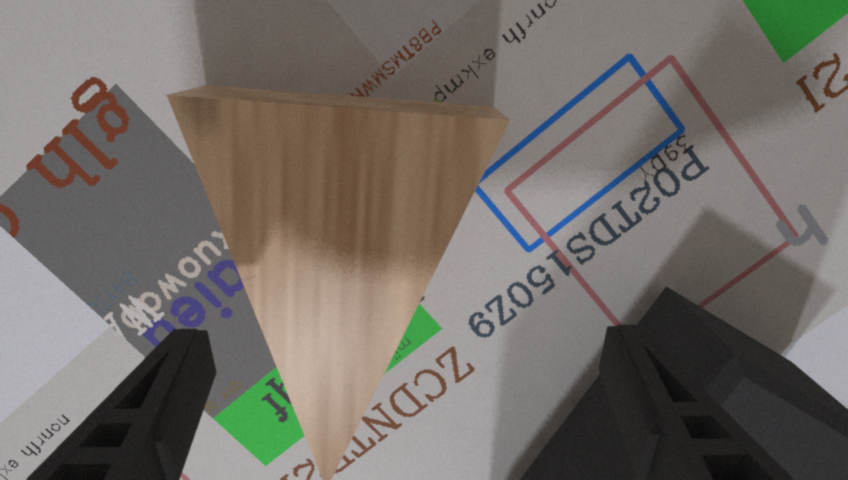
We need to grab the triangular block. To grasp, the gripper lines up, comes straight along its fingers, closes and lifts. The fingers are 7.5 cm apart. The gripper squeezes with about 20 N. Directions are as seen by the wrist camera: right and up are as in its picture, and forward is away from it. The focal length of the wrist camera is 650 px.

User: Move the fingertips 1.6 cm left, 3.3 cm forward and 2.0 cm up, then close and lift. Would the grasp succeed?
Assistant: Yes.

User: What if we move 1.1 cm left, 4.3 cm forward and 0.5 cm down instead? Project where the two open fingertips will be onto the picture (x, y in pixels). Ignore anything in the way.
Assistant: (222, 341) and (512, 339)

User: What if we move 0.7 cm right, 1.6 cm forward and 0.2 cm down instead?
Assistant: (270, 347) and (615, 343)

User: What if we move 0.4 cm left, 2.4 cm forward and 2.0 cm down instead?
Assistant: (229, 418) and (556, 414)

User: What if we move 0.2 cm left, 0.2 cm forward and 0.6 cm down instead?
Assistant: (206, 382) and (590, 378)

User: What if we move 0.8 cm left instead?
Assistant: (170, 350) and (560, 346)

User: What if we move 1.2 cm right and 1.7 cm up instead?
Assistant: (274, 261) and (662, 258)

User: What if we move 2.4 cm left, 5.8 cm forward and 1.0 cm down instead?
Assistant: (195, 352) and (461, 349)
